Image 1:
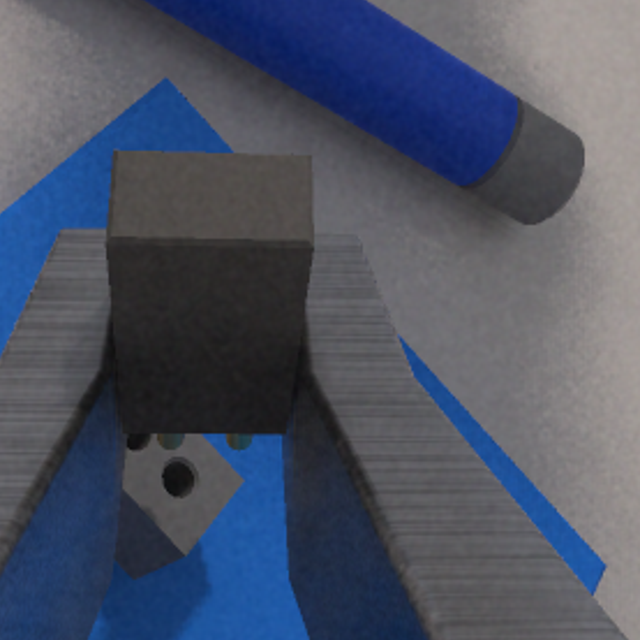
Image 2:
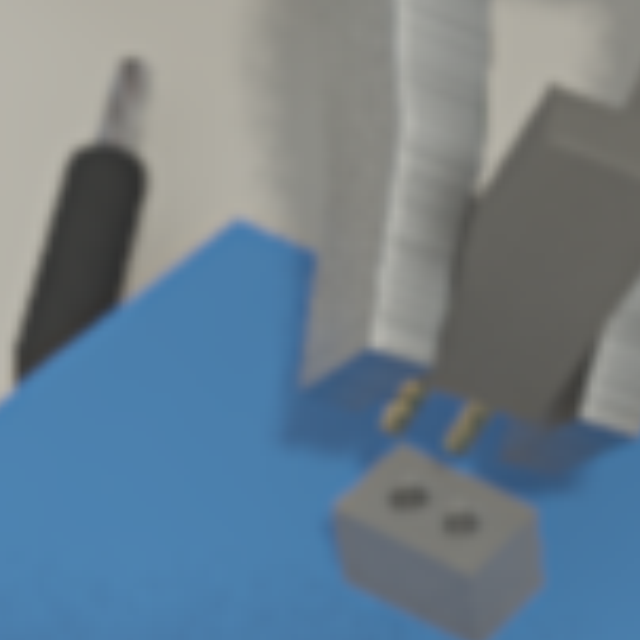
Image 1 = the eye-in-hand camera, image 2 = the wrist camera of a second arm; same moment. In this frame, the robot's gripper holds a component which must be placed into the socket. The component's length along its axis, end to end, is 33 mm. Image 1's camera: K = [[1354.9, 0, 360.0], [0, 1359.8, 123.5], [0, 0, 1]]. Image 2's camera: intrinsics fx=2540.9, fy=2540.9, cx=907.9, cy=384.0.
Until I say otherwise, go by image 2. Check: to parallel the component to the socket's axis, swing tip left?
no
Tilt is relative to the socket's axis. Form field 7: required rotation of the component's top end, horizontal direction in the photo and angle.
Left, 29°
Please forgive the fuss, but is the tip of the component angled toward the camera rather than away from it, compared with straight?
No
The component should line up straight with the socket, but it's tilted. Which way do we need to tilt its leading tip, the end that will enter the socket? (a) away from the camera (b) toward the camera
b
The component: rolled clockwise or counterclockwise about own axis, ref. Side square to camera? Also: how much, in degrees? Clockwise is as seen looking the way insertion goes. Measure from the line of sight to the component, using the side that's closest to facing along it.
counterclockwise, 22°
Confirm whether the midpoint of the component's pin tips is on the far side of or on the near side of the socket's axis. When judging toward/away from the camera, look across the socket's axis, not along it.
far side
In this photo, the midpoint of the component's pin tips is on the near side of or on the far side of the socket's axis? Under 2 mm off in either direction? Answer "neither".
neither
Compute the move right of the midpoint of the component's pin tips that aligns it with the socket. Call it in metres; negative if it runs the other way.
0.0001
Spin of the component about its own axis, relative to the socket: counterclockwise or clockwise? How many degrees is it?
counterclockwise, 37°
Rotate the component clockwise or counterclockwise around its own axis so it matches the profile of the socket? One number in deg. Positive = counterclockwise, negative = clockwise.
-37
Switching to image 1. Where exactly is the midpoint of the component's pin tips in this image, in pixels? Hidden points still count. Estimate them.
(205, 437)
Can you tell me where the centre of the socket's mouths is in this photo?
(158, 455)
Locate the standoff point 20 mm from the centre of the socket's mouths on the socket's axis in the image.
(298, 373)
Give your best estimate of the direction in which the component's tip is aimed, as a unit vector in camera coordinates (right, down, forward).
[-0.10, 0.58, 0.81]
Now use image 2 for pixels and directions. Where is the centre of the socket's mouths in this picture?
(434, 507)
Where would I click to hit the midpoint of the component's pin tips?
(424, 436)
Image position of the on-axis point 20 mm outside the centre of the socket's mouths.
(409, 313)
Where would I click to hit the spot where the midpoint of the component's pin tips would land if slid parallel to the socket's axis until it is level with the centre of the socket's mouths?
(432, 501)
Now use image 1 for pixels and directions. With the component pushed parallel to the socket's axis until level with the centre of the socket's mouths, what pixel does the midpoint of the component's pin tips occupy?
(159, 463)
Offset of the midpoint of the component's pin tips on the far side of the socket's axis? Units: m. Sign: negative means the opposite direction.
-0.0003
